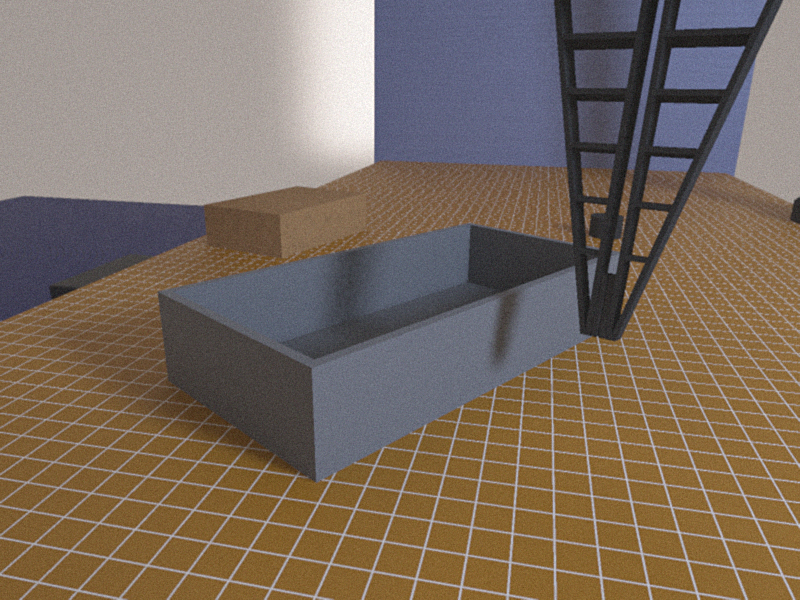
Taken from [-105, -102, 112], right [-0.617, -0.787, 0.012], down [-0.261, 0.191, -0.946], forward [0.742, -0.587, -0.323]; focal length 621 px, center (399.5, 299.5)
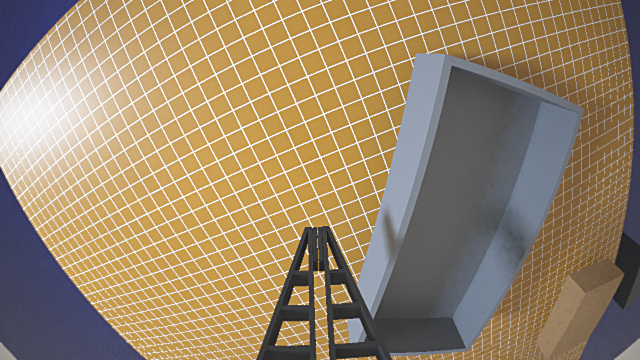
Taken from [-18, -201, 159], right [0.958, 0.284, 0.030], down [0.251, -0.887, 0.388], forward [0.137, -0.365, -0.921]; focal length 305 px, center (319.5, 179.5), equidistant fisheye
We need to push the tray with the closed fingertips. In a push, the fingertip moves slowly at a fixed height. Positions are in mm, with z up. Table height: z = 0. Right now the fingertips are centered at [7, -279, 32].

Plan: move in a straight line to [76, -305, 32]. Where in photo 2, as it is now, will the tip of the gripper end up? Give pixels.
[415, 290]

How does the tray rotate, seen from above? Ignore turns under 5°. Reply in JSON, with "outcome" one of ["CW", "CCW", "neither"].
{"outcome": "CCW"}

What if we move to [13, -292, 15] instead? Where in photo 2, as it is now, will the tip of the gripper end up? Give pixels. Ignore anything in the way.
[319, 237]

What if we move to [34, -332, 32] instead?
[334, 311]
